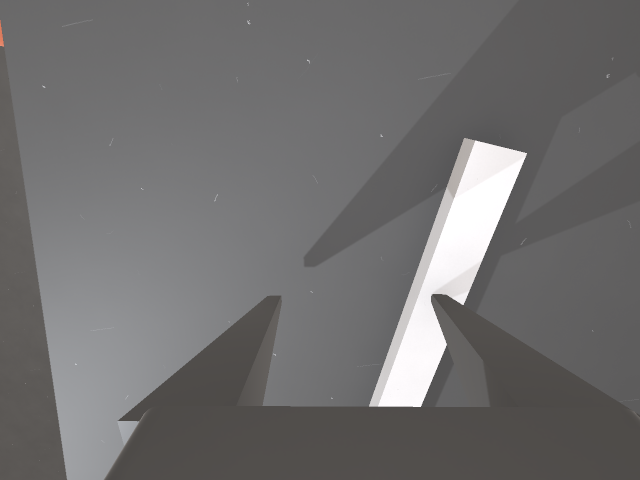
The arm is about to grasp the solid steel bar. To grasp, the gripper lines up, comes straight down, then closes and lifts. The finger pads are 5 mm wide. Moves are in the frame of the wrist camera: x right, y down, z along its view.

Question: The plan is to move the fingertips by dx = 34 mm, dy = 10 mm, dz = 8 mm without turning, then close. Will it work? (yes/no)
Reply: yes
